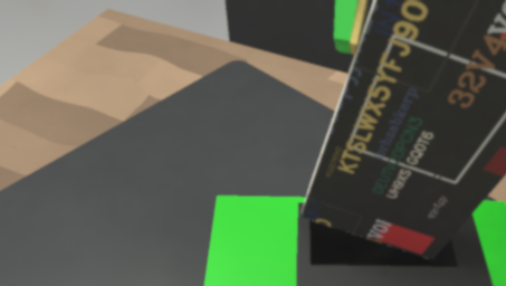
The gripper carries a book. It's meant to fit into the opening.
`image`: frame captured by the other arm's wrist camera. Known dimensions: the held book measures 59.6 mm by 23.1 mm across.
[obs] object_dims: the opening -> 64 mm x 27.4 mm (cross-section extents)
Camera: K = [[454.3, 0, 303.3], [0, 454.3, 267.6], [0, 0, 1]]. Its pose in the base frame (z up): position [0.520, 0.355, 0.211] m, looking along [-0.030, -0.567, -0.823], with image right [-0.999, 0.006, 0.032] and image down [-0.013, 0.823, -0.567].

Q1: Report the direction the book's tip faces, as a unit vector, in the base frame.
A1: [0.19, -0.05, -0.98]

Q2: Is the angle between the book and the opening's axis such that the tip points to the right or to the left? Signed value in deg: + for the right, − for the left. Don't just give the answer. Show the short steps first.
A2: Tip at (369, 219)
50 mm back along its center line: (418, 134)
If it were straight, that would be at (391, 126)
The difference has a component of 28.2 px to the right
At about 2.89 px/mm, that's 28.2 / 2.89 = 9.8 mm
Its tail end leans asin(9.8 / 50) = 11° that way, so its tip points to the left
Answer: -11

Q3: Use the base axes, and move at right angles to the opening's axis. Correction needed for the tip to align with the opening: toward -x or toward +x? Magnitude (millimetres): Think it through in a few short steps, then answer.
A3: Move to the right ≈ 7.1 mm, along [-0.96, 0.28, 0.00]
Move away from the viewer ≈ -3.9 mm, along [-0.28, -0.96, 0.00]
x: 7.1 × -0.96 + -3.9 × -0.28 = -5.7 mm
Answer: -x, 5.7 mm

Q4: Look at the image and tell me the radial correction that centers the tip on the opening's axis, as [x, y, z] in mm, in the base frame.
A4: [-5.8, 5.7, 0.0]

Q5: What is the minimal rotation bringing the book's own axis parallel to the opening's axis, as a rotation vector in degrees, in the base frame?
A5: [3, 11, 0]

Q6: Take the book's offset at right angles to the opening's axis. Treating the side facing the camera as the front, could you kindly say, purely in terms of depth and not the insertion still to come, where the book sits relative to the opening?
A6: Behind it

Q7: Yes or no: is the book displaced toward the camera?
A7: No

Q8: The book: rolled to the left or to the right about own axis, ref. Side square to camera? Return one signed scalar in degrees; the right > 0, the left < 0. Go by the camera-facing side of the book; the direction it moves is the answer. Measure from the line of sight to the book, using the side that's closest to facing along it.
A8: 14

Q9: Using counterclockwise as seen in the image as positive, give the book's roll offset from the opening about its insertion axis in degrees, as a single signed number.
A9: -13

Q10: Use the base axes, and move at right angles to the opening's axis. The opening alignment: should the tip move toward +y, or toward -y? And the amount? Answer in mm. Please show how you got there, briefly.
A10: Move to the right ≈ 7.1 mm, along [-0.96, 0.28, 0.00]
Move away from the viewer ≈ -3.9 mm, along [-0.28, -0.96, 0.00]
y: 7.1 × 0.28 + -3.9 × -0.96 = 5.7 mm
Answer: +y, 5.7 mm

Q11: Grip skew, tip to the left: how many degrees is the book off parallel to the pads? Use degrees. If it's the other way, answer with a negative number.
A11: 11
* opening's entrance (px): (381, 240)
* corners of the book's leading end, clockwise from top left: (311, 182), (433, 222), (430, 259), (301, 216)
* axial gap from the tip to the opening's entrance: 7.5 mm
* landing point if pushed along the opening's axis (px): (367, 230)
